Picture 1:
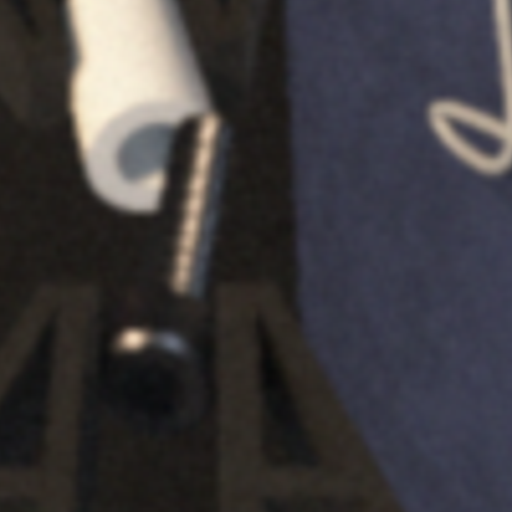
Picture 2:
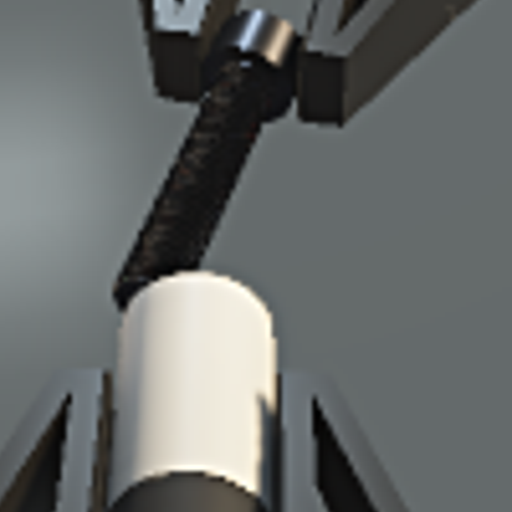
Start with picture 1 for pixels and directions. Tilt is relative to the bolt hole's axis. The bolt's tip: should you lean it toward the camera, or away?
toward
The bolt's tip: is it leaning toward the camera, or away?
away
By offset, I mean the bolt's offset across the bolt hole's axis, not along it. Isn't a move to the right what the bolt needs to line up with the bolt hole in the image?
No
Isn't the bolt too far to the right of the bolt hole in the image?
Yes
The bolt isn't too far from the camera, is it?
No, it isn't.
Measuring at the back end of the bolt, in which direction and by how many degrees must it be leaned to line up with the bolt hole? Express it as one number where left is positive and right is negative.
-16°
